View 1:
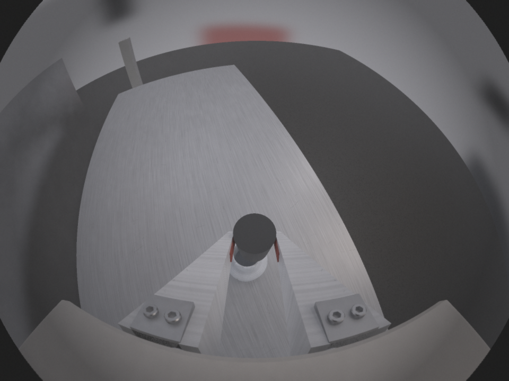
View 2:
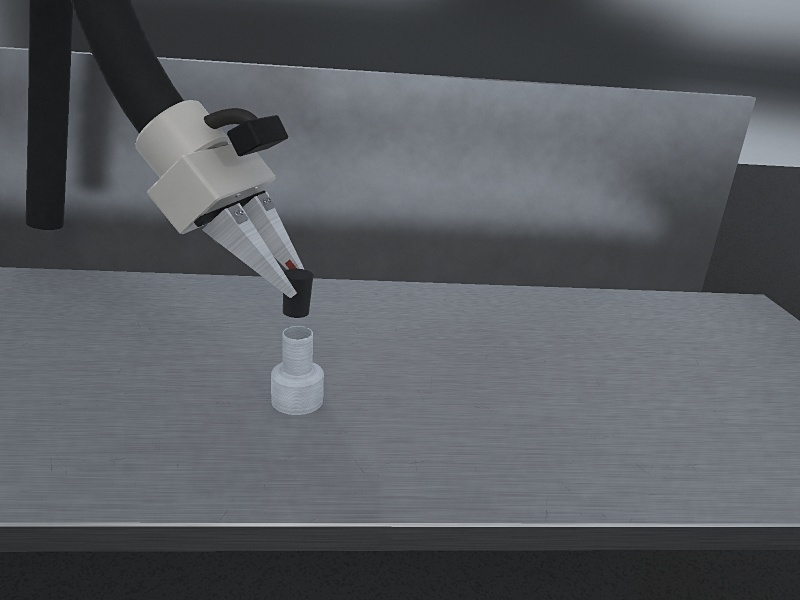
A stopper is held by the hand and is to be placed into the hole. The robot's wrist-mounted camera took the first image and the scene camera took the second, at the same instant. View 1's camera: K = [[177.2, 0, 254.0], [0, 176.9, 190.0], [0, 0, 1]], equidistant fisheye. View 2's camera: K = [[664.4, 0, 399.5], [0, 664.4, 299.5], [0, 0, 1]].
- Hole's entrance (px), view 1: [246, 253]
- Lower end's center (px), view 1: [253, 247]
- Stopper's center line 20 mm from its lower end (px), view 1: [254, 241]
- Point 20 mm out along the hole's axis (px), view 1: [247, 249]
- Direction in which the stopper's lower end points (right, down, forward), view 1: [-0.01, 0.54, 0.84]
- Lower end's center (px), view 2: [295, 312]
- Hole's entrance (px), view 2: [297, 332]
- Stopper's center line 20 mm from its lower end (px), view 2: [297, 293]
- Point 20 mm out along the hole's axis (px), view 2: [297, 314]
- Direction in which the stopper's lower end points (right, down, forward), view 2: [-0.12, 0.92, 0.38]
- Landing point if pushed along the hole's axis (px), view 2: [295, 335]
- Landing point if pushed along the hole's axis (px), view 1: [252, 253]
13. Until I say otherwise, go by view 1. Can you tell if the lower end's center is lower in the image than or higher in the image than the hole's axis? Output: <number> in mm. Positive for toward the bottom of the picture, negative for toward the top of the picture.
-0.3
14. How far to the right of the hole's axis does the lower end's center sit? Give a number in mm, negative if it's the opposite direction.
5.6
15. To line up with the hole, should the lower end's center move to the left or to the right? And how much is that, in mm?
Left, 5.6 mm
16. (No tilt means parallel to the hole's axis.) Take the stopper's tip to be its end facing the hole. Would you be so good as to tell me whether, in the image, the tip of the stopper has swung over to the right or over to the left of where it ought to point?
It has swung 3° over to the right.
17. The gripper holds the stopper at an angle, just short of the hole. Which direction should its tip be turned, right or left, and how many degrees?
Left, 3 degrees
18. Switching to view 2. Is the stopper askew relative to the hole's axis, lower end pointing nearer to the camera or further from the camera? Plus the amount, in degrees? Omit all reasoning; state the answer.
Nearer, 2 degrees
